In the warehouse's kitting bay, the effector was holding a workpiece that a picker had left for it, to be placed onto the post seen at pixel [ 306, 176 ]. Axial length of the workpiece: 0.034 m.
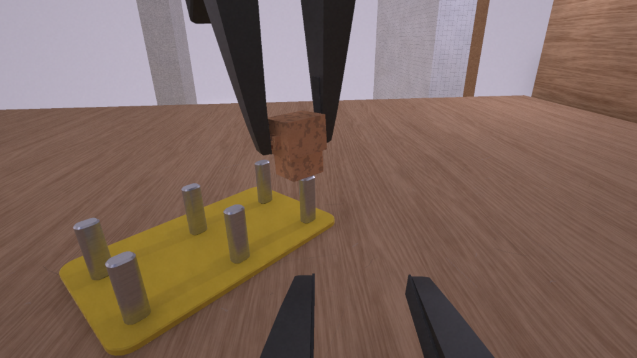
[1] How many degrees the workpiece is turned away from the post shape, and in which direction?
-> 9° clockwise

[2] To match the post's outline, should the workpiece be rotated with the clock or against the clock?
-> against

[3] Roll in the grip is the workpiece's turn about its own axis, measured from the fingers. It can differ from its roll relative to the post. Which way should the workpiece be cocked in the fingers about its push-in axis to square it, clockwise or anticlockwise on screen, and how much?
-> clockwise, 12°

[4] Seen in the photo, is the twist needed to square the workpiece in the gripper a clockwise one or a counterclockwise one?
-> It's a clockwise twist.

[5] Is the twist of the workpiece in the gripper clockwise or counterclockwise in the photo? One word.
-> counterclockwise

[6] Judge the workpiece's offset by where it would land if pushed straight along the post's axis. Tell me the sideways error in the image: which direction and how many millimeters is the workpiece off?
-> Left, 4 mm

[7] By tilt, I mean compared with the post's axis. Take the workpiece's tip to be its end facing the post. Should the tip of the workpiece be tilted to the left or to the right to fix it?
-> The tip should be tilted to the left.

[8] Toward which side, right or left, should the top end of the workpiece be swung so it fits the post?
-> right

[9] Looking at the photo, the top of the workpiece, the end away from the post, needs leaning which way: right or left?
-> right

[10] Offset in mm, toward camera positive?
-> 24 mm

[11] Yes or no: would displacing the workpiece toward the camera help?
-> No

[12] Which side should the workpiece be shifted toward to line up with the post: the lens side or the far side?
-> the far side
